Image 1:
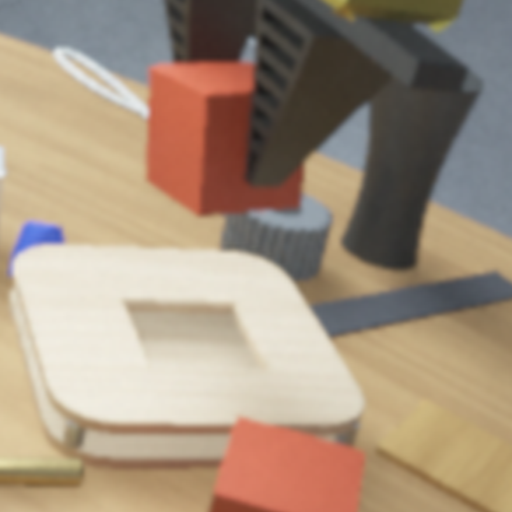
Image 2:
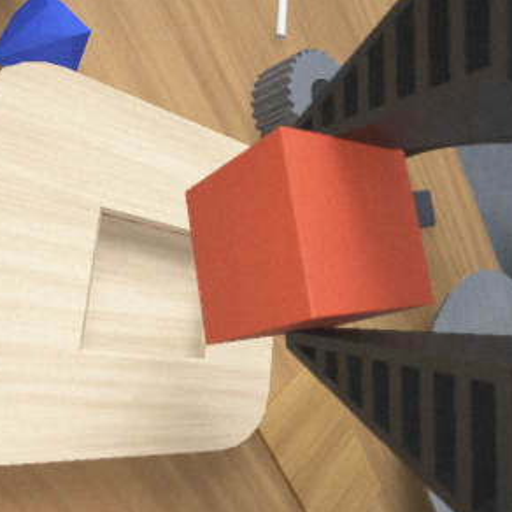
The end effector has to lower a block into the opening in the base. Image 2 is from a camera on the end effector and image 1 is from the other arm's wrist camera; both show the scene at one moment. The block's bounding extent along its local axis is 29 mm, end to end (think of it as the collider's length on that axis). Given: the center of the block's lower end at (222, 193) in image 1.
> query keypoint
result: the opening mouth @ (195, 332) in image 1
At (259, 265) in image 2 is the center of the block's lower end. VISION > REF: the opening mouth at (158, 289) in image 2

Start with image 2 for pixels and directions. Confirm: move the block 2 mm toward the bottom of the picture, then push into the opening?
Not yet. Tilt the block's back end 8 degrees toward the bottom of the picture and 3 degrees away from the viewer, pivoting on its leading end. Roll it 11 degrees clockwise, as seen from its back end. Then make that move, and slide it straight in.

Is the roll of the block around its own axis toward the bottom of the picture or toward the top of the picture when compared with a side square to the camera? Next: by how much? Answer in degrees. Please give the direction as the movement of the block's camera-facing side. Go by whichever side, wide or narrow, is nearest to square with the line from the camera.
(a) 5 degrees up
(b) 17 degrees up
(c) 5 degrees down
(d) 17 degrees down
b
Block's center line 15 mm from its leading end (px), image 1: (226, 134)
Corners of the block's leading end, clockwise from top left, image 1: (144, 180), (242, 172), (301, 207), (198, 218)
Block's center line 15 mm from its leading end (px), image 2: (307, 245)
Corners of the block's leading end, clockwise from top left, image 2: (184, 191), (302, 201), (324, 328), (205, 345)
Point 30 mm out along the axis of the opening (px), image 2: (232, 279)
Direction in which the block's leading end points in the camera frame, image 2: [-0.67, 0.23, 0.70]
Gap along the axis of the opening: 39 mm
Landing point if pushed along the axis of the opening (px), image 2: (159, 281)
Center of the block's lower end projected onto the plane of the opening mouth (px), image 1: (193, 328)
